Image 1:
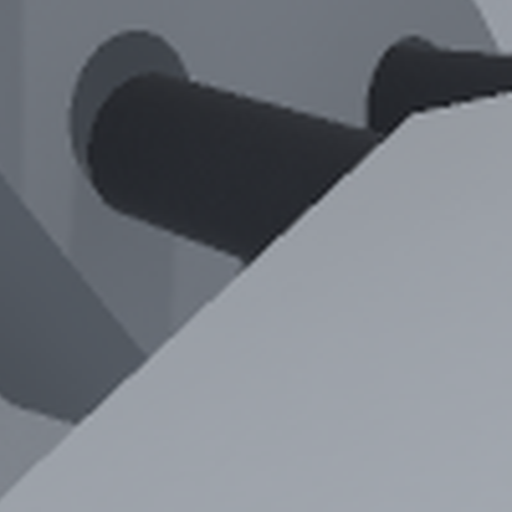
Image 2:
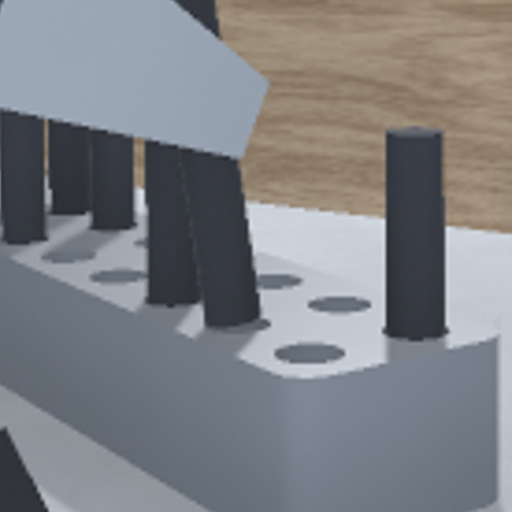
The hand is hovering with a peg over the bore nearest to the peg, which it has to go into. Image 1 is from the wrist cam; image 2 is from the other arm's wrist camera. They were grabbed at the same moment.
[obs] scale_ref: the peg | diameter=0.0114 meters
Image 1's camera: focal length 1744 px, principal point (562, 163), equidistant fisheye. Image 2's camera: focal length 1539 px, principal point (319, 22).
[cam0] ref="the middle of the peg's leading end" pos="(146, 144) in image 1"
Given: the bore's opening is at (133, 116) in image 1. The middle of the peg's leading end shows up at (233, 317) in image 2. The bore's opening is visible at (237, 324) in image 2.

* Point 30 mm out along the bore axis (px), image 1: (437, 152)
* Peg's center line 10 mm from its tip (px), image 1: (227, 171)
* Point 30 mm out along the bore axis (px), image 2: (235, 176)
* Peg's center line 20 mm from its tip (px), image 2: (218, 220)
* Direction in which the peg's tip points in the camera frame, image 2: [0.13, 0.98, 0.16]
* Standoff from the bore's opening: 2.0 mm
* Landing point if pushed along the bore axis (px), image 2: (233, 327)
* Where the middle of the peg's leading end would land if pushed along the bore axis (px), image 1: (129, 142)

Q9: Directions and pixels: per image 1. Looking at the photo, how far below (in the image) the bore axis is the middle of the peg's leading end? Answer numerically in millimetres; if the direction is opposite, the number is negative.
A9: 2.1

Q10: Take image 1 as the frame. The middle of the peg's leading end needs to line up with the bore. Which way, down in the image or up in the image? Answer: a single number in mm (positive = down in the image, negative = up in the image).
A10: -2.1

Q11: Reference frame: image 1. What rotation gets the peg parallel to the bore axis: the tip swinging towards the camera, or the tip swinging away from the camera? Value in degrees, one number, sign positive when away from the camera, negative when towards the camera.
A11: -6

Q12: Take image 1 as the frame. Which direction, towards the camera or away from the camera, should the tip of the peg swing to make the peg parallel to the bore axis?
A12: Towards
